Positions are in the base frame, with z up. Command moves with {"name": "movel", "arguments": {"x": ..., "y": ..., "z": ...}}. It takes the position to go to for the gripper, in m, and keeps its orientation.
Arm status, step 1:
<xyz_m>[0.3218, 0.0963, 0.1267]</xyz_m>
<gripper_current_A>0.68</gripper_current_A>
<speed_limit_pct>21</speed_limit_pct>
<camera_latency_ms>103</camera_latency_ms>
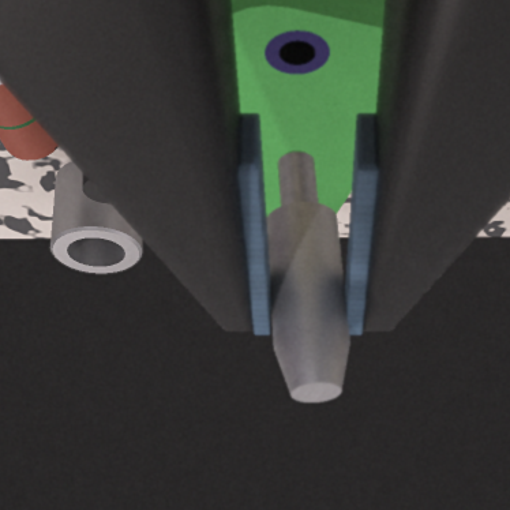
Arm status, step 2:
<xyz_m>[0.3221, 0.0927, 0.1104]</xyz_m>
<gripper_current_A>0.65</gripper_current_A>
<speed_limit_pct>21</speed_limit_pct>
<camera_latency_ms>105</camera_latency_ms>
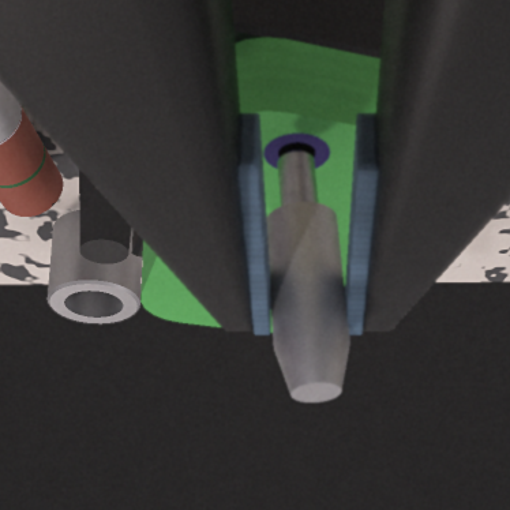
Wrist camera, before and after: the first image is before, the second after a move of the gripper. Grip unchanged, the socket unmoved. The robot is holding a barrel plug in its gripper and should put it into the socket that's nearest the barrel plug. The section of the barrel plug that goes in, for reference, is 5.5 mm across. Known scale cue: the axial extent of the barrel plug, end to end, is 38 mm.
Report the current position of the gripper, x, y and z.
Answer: [0.3221, 0.0927, 0.1104]
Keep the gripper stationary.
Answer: {"name": "movel", "arguments": {"x": 0.3221, "y": 0.0927, "z": 0.1104}}
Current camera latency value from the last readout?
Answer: 105 ms
